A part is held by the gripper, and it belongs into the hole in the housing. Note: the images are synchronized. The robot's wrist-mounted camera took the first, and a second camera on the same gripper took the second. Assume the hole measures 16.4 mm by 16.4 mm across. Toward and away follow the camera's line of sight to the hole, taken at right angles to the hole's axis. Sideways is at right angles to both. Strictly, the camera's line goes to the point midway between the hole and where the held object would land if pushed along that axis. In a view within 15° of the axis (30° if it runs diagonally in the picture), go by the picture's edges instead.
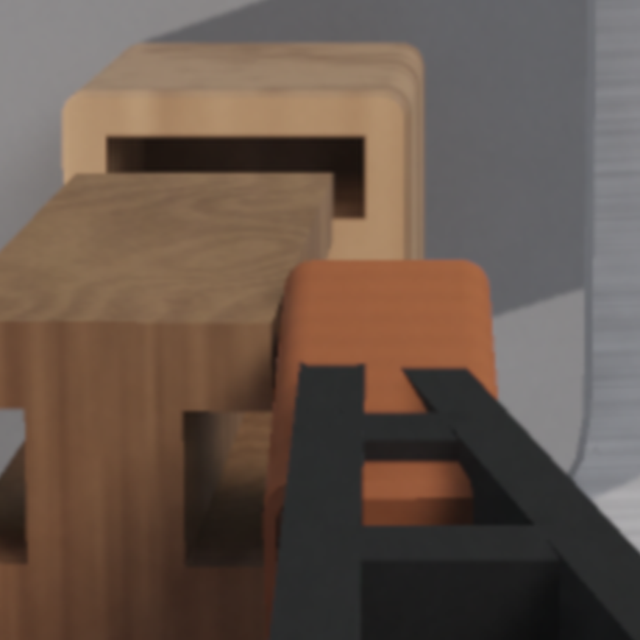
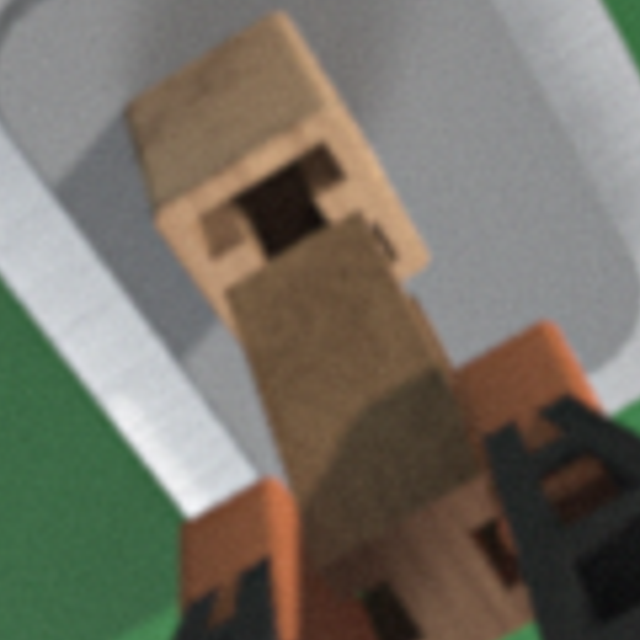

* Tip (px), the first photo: [205, 301]
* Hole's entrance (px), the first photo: [236, 264]
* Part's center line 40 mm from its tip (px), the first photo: [118, 461]
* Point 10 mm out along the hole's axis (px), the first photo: [221, 293]
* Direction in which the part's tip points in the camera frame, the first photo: [0.08, -0.18, 0.98]
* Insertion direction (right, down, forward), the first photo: [0.08, -0.18, 0.98]
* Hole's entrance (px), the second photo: [294, 241]
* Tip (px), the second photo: [329, 306]
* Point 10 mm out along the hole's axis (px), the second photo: [313, 286]
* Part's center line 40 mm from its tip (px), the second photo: [431, 547]
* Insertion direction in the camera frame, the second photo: [-0.13, -0.52, 0.84]
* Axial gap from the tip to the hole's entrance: 14.3 mm
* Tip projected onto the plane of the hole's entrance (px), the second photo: [300, 240]
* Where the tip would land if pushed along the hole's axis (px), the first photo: [227, 259]
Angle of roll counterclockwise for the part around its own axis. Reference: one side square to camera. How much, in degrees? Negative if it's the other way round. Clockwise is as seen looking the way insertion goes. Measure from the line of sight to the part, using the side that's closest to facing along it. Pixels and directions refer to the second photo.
9
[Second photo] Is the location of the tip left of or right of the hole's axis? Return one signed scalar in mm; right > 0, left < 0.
0.6
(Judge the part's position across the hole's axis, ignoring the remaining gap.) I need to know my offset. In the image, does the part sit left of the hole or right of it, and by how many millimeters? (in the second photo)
Right of it, 0.6 mm
